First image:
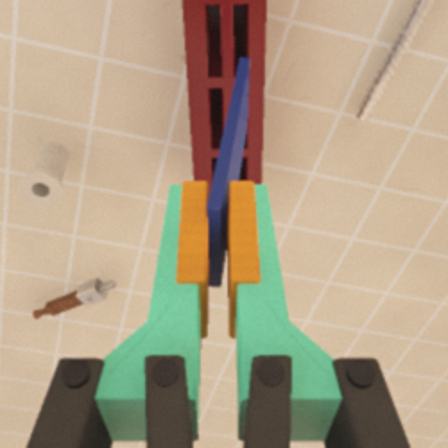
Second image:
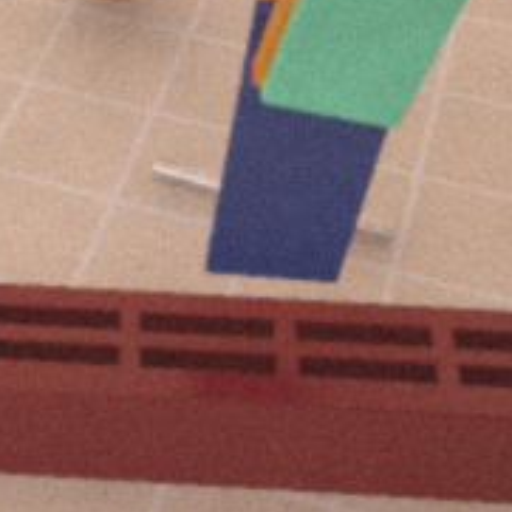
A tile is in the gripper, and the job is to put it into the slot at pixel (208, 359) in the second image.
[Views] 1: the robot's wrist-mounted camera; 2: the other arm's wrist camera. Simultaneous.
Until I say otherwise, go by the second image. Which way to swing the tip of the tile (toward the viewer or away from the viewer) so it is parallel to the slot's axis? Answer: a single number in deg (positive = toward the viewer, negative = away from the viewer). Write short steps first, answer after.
If it were straight, the tile would be seen about 43° from end-on
It's seen about 36° from end-on
Its rear end leans 43 - 36 = 7° toward the viewer, so its tip points away from the viewer
Final answer: +7

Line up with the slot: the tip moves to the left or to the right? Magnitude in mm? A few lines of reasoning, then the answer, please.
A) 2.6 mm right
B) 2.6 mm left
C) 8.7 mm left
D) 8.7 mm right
Tip at (270, 272), slot at (208, 359)
Gap along the axis ≈ 16.1 mm
Pushed straight in, it lands at (259, 325)
Its miss has a component of 43.9 px to the right
Scale that way ≈ 5.03 px/mm
Offset = 43.9 / 5.03 = 8.7 mm
Final answer: C

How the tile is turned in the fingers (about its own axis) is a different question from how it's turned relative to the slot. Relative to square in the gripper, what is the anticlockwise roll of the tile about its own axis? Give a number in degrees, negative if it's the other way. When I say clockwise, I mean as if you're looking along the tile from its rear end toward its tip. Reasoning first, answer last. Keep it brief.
Across its tip, its midline runs from (204, 267) to (336, 277)
Square in the fingers, that would run from (204, 267) to (336, 277)
So it's rolled about 0°
Final answer: 0

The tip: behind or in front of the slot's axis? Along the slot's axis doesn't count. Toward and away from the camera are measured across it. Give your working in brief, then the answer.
The second image: tip at (270, 272), slot at (208, 359)
The first image: tip at (243, 92), slot at (214, 43)
Let g be the gap along the axis, d the offset away from the second image's camera, and s the offset to the right in the second image
s ≈ 8.7 mm
In the second image it looks 18.8 mm out along the axis: 0.63 g + 0.78 d - 0.02 s = 18.8
In the first image it looks 10.2 mm across the axis (right is positive): 0.99 d - 0.12 s = 10.2
Solving: g = 16.1 mm, d = 11.4 mm
Final answer: behind

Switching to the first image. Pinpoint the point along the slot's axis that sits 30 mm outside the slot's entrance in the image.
(213, 85)

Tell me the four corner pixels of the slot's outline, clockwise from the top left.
(205, 5), (220, 4), (222, 78), (208, 78)

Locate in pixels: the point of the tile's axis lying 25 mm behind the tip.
(235, 134)

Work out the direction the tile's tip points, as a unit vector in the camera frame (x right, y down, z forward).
[0.13, -0.57, 0.81]

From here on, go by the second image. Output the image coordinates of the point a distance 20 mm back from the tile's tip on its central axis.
(286, 210)

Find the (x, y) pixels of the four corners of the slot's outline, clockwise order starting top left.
(140, 346), (277, 353), (278, 373), (139, 365)

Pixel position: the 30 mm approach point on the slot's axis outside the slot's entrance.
(225, 257)

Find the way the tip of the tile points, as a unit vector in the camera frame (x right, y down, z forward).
[-0.01, 0.56, 0.83]

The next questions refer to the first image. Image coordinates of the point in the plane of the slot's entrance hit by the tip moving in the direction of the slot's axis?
(242, 69)

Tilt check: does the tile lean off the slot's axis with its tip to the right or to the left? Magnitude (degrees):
8° right

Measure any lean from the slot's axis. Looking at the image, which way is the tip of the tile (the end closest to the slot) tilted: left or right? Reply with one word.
right
